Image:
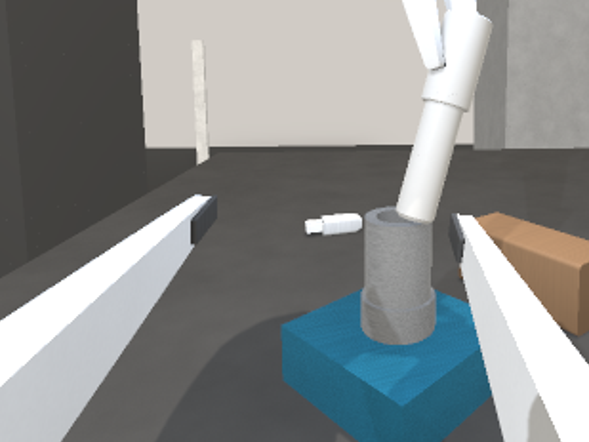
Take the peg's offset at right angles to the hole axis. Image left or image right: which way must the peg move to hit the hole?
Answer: Image left
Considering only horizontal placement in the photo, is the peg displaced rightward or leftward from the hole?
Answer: It's displaced rightward.
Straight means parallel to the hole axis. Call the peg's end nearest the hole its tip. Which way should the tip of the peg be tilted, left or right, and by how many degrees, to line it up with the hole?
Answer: Right, 15.5 degrees
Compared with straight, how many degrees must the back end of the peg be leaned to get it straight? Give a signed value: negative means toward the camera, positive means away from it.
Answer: -9.2°
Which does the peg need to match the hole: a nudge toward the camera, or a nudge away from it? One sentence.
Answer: It needs a nudge away from the camera.
